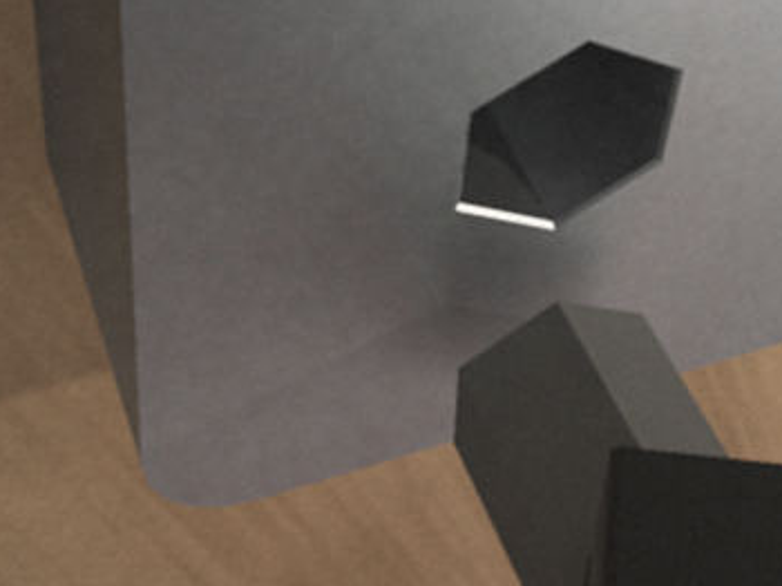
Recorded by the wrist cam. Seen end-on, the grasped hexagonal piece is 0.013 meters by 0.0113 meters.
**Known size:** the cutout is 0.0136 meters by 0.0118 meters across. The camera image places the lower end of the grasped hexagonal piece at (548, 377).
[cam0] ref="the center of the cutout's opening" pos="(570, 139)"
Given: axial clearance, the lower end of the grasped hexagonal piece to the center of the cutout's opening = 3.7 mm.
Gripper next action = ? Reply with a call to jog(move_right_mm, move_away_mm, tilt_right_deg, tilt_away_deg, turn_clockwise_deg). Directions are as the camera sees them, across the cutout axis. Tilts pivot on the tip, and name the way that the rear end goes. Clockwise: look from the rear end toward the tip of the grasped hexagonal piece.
jog(7.3, -13.9, -1, 3, 2)
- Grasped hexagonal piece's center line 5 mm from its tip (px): (583, 443)
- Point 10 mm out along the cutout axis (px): (649, 274)
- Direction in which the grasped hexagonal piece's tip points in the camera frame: [-0.47, -0.60, 0.65]
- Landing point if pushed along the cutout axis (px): (524, 330)
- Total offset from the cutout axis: 16 mm
